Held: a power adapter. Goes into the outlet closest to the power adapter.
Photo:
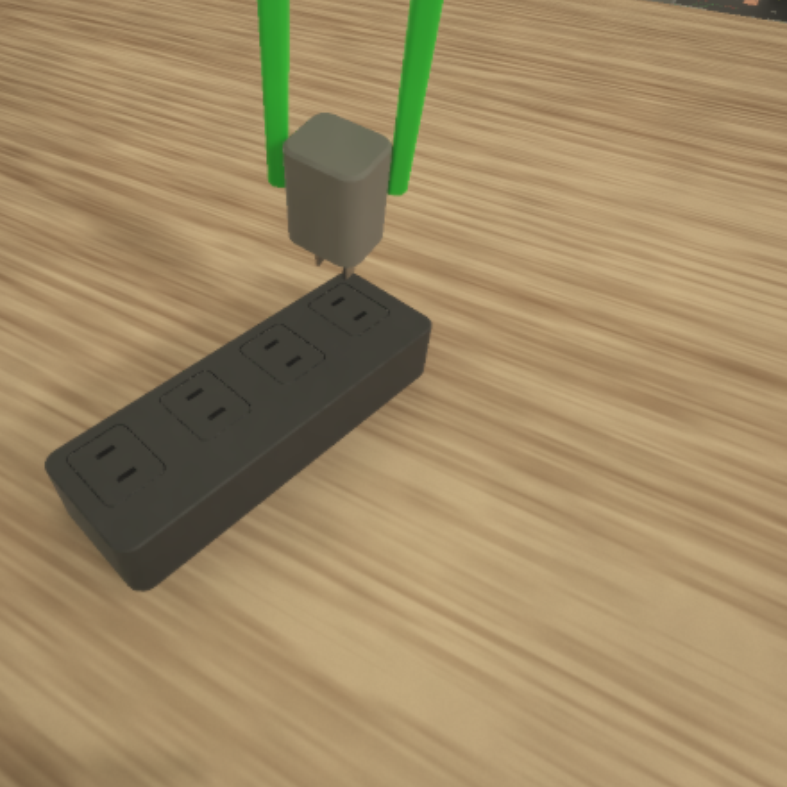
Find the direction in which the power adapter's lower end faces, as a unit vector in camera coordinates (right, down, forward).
[0.02, 0.53, 0.85]

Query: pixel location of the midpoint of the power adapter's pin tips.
[335, 268]

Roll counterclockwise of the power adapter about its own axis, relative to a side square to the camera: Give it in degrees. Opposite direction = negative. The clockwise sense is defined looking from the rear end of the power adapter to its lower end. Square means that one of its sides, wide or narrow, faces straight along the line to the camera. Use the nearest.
-34

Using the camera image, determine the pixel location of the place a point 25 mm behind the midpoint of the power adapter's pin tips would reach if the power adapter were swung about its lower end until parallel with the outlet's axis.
[336, 211]

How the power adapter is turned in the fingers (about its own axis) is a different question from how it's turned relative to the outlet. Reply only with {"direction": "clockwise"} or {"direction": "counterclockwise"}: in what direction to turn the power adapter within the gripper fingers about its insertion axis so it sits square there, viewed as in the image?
{"direction": "counterclockwise"}

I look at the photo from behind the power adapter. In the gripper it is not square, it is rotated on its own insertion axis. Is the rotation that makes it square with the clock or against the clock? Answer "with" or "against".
against

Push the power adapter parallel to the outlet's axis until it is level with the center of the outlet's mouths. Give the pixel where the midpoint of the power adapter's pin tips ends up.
[333, 313]

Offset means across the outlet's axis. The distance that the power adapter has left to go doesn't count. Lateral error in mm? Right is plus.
-6 mm

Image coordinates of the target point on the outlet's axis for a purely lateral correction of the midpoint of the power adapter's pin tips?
[351, 263]

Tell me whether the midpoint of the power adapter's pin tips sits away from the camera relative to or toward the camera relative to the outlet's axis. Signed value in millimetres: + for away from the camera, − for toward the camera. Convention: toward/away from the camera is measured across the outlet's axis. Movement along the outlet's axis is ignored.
-3

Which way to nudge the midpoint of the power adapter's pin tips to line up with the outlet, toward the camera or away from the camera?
Away

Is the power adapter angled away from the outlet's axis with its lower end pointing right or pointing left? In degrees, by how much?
0°

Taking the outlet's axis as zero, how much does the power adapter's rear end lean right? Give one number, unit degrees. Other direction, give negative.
0

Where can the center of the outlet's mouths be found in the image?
[348, 308]

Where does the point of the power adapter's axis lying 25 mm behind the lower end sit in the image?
[336, 219]

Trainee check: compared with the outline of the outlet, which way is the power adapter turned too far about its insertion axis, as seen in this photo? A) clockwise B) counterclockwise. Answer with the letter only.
B

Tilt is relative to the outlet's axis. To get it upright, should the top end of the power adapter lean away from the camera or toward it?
away

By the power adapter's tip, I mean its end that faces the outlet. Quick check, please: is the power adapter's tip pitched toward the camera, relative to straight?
No
